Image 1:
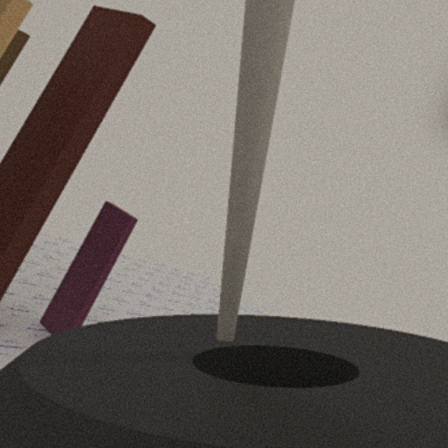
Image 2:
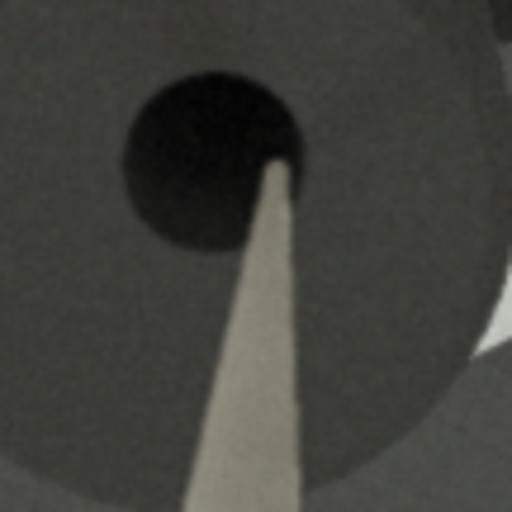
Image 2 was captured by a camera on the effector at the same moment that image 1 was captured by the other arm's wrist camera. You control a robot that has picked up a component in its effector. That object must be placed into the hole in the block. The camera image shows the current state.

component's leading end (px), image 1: (225, 339)
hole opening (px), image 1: (277, 363)
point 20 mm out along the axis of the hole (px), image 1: (305, 109)
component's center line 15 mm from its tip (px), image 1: (250, 150)
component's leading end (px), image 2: (277, 170)
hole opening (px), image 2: (214, 162)
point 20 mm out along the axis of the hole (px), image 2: (188, 301)
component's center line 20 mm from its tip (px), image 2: (262, 314)
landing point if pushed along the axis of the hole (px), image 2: (278, 163)
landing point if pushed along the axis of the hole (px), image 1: (222, 356)
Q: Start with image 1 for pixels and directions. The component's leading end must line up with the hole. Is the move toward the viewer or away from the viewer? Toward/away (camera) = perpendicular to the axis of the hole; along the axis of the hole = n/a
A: toward
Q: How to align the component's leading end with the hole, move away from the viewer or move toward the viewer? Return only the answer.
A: toward
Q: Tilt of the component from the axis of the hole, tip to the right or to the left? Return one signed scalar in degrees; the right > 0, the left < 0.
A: 0
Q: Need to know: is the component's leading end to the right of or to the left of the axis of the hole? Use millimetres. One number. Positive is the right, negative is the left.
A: -4.2
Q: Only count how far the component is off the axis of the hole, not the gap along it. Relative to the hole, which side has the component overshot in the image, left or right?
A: Left
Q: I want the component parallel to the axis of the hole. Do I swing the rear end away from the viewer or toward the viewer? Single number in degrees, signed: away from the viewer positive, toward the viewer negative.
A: 0
